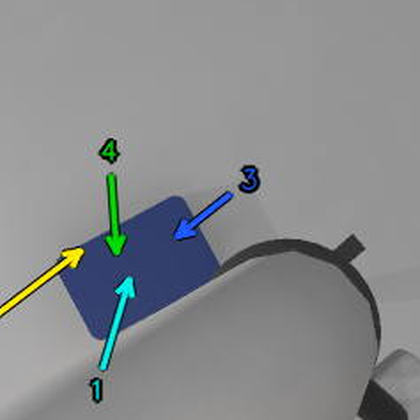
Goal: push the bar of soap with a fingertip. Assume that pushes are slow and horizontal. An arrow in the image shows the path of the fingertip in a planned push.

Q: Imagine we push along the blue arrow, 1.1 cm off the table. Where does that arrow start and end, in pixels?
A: From [229, 195] to [178, 235]

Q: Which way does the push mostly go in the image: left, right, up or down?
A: left

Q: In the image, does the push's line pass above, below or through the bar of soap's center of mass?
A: Through it

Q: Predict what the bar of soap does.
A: It slides along with almost no turn.
